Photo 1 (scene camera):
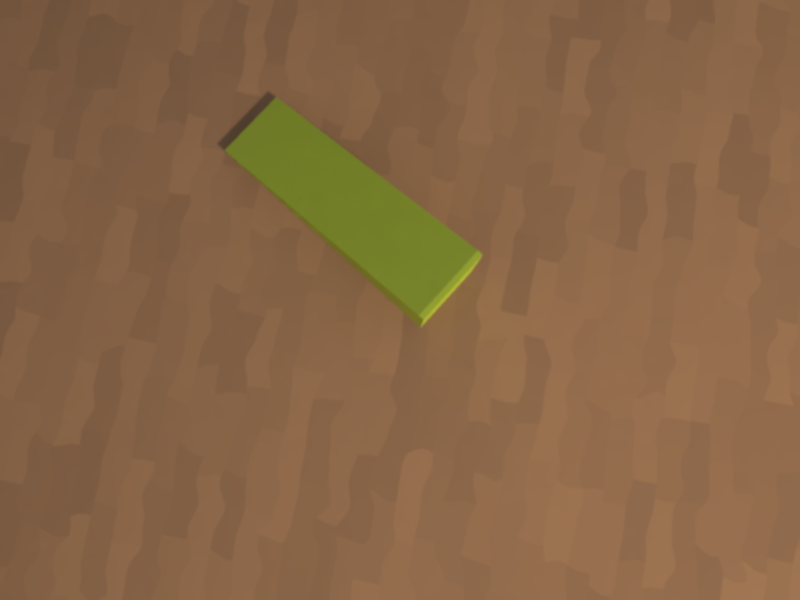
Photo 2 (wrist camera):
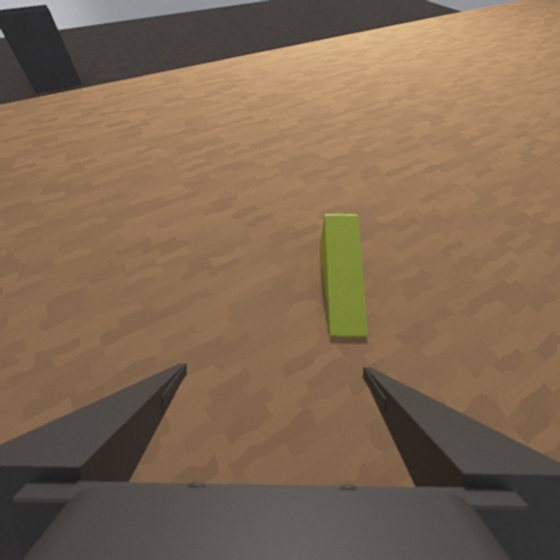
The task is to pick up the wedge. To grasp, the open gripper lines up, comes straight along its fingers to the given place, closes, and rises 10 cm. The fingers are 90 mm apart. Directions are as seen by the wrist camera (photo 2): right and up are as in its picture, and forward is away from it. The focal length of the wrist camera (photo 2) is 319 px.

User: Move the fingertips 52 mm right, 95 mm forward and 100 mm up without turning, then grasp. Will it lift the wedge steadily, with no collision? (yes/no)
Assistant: no

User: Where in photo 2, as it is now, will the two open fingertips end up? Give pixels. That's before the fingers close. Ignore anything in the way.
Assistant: (285, 212) and (396, 214)

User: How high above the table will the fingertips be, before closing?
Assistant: 38 mm

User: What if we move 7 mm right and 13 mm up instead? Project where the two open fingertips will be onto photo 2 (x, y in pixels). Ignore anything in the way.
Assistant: (200, 342) and (375, 346)

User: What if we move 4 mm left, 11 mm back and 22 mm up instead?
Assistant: (171, 328) and (360, 332)
